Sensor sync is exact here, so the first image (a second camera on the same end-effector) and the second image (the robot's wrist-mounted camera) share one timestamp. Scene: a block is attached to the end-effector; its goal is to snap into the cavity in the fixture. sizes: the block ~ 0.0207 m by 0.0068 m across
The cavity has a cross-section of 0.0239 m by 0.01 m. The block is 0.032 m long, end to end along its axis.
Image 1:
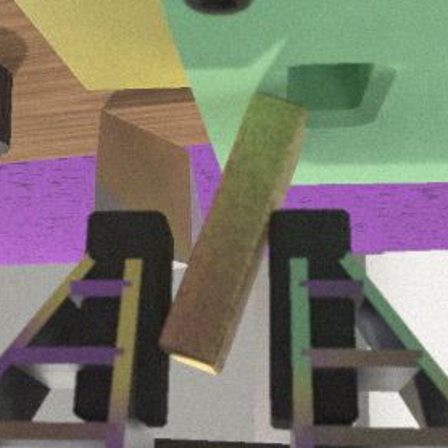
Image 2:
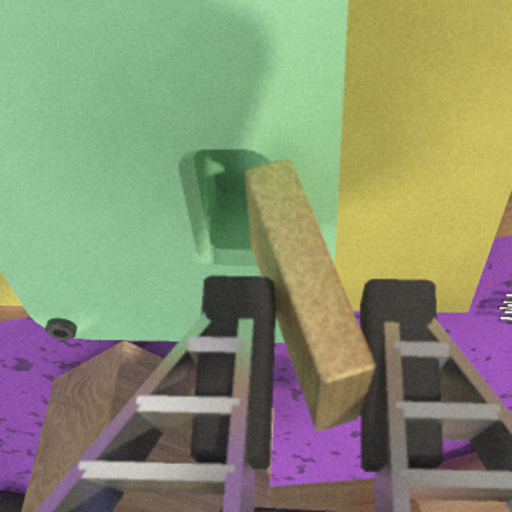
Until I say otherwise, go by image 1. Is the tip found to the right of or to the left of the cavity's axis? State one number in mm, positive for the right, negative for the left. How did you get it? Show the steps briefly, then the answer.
Tip at (278, 127), cavity at (327, 100)
Gap along the axis ≈ 2.2 mm
Pushed straight in, it lands at (278, 111)
Its miss has a component of 49.4 px to the left
Scale that way ≈ 7.89 px/mm
Offset = 49.4 / 7.89 = 6.3 mm
Final answer: -6.3

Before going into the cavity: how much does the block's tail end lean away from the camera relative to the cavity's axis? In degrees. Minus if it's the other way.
-7

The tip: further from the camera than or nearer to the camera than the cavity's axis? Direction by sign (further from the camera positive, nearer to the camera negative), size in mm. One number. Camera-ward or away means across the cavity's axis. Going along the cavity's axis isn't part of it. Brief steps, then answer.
Image 1: tip at (278, 127), cavity at (327, 100)
Image 2: tip at (269, 205), cavity at (232, 213)
Let g be the gap along the axis, d the offset away from image 1's camera, and s the offset to the right in image 1
s ≈ -6.3 mm
In image 1 it looks 3.3 mm out along the axis: 0.96 g + 0.28 d + 0.01 s = 3.3
In image 2 it looks -1.8 mm out along the axis: 0.77 g - 0.63 d + 0.12 s = -1.8
Solving: g = 2.2 mm, d = 4.4 mm
Final answer: +4.4

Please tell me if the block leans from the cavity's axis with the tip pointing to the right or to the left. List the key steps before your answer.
Tip at (278, 127)
30 mm back along its center line: (198, 344)
If it were straight, that would be at (280, 359)
The difference has a component of 80.1 px to the left
At about 7.98 px/mm, that's 80.1 / 7.98 = 10.0 mm
Its tail end leans asin(10.0 / 30) = 19° that way, so its tip points to the right
Final answer: right
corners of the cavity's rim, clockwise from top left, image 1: (288, 70), (380, 67), (359, 123), (286, 125)
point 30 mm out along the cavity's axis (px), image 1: (331, 343)
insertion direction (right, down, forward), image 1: [0.00, -0.99, 0.12]
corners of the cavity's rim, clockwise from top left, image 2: (189, 158), (259, 159), (268, 259), (209, 258)
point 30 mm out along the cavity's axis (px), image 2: (214, 386)
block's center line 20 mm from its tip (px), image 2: (312, 320)
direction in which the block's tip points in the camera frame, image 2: [-0.32, -0.85, 0.43]
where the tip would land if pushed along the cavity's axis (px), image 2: (270, 194)

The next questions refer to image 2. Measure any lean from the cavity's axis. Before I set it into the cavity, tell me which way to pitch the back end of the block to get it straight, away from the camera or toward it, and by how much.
Toward the camera by 4°

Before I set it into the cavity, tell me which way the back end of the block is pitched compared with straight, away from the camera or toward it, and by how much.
Away from the camera by 4°

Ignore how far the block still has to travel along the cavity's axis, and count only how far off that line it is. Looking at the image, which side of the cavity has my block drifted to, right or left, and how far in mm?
Right, 5.5 mm

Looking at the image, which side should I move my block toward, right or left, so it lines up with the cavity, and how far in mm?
Left, 5.5 mm
